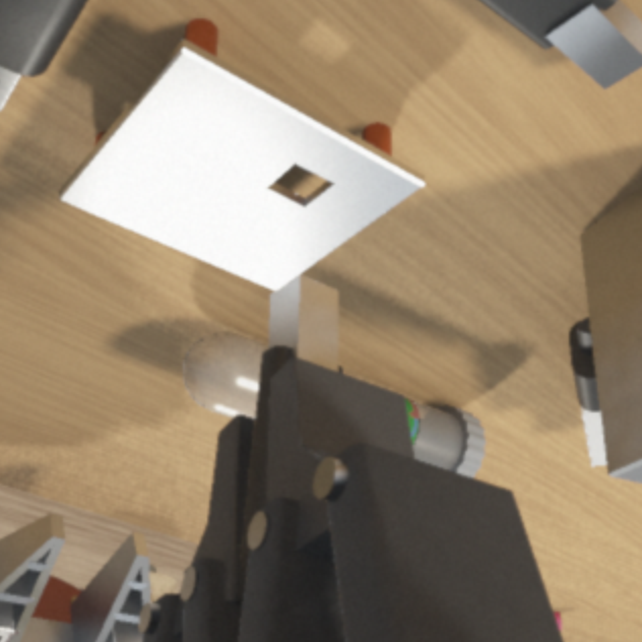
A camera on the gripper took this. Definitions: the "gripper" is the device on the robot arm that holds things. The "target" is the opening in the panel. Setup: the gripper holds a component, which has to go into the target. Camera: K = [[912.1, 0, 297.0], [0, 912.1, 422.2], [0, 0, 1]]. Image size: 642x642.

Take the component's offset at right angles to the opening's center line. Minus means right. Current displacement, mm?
-1 mm
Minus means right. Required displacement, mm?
1 mm
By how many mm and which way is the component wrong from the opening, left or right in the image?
1 mm right
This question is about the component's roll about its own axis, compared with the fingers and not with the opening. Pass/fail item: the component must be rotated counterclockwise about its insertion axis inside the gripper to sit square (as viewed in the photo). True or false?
True
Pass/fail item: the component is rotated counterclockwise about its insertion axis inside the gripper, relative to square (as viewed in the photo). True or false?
False
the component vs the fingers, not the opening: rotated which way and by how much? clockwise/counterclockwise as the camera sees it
clockwise, 7°
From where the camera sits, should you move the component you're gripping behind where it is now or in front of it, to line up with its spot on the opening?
Behind
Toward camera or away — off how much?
3 mm toward the camera.
